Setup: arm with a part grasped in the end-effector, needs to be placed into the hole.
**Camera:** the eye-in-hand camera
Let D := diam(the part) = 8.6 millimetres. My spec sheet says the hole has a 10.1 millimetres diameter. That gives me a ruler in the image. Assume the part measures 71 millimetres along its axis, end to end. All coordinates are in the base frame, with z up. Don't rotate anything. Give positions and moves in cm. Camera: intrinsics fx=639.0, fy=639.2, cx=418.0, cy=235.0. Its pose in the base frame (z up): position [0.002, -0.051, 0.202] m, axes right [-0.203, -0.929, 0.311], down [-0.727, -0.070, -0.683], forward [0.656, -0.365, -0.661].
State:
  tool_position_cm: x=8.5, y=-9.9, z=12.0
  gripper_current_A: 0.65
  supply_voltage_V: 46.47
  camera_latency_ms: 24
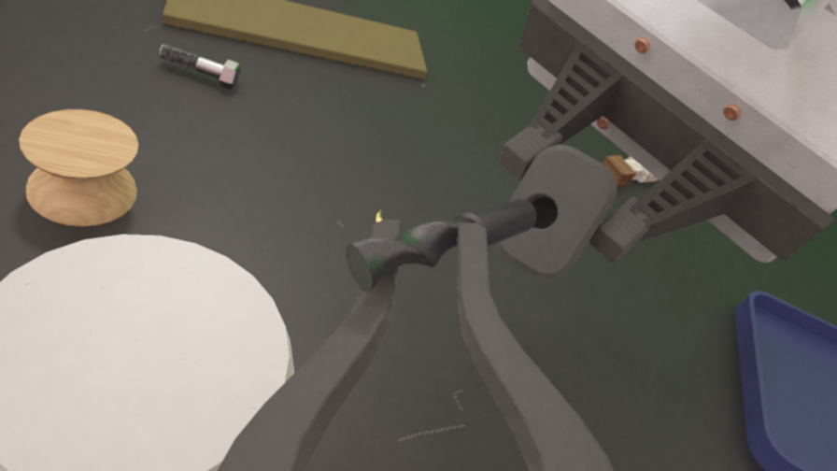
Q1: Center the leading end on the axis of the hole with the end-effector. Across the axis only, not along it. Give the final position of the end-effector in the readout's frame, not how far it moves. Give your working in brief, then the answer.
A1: Now at x=8.5, y=-9.9, z=12.0
Move by x=0.0, y=-0.2, z=0.2
x: 8.5 + 0.0 = 8.5
y: -9.9 - 0.2 = -10.1
z: 12.0 + 0.2 = 12.2
Final answer: x=8.5, y=-10.1, z=12.2
